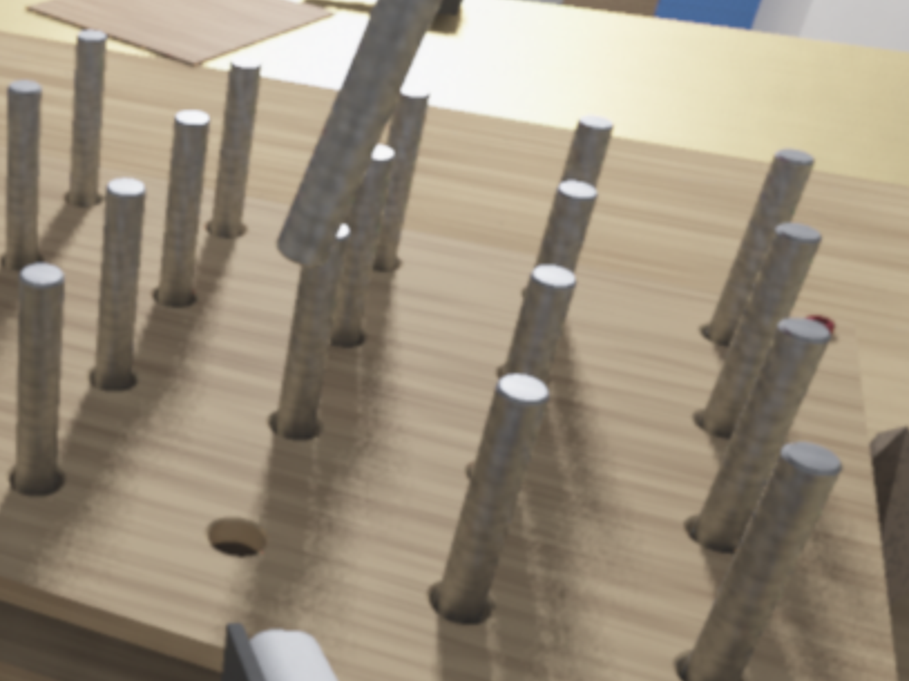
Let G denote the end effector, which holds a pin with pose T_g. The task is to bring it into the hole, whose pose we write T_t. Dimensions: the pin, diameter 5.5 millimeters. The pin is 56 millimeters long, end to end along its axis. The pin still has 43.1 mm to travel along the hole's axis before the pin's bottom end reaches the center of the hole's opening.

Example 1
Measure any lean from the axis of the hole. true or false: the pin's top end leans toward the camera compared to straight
false
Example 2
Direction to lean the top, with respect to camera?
Toward the camera.
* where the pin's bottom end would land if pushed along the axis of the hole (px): (247, 579)
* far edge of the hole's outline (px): (239, 519)
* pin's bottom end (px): (299, 256)
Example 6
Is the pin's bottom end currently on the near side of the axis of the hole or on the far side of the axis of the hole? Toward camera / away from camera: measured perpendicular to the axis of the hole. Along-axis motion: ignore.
near side
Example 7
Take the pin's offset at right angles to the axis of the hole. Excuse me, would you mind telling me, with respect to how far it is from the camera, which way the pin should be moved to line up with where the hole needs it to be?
Farther from the camera
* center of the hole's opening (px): (236, 536)
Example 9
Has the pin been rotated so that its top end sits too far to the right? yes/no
yes
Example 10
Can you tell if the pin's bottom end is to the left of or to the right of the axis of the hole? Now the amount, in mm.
2.0 mm right
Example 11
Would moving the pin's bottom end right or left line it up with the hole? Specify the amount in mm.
2.0 mm left
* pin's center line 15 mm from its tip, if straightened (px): (322, 111)
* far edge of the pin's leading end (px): (300, 247)
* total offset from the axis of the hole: 8.1 mm
